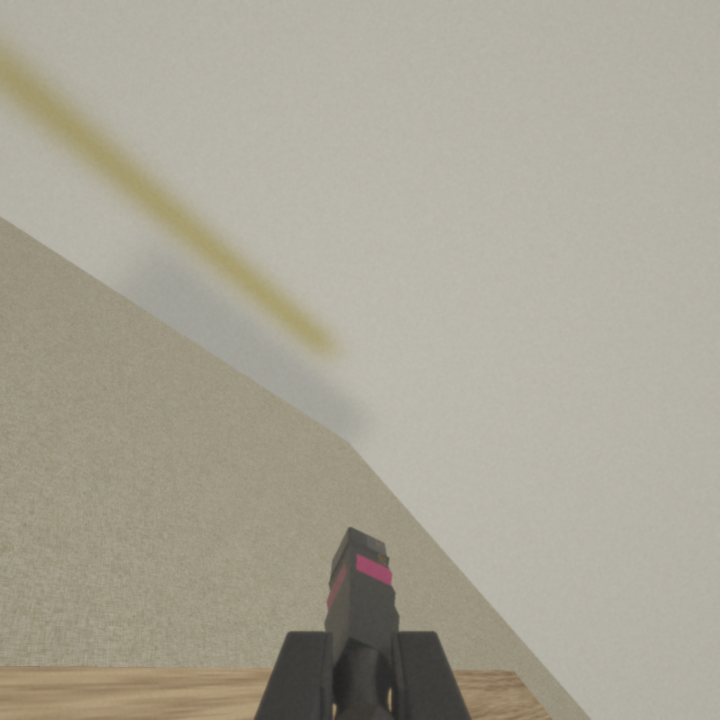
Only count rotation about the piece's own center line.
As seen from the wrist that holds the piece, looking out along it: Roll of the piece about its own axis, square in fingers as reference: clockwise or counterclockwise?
clockwise

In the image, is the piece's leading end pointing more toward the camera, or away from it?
away
